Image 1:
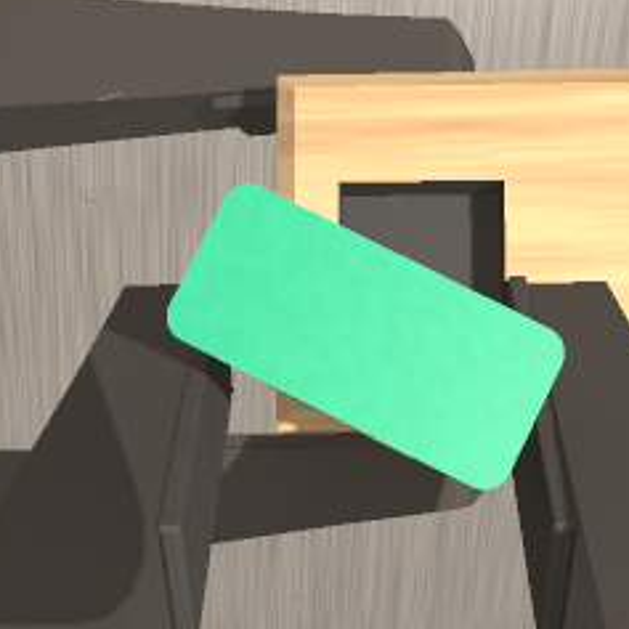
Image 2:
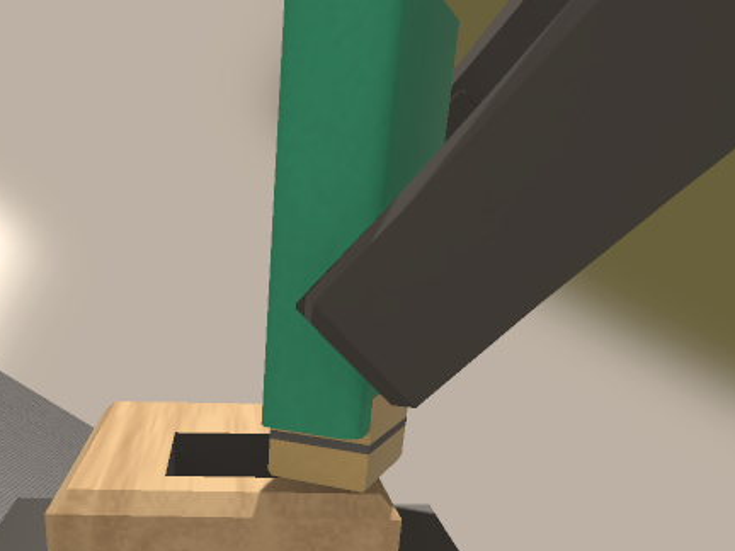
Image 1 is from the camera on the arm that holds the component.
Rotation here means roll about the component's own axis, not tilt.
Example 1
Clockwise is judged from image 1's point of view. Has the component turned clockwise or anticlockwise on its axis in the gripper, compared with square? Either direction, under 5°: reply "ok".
Clockwise
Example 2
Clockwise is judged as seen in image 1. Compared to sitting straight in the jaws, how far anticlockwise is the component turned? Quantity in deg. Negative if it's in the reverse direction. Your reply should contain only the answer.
-27
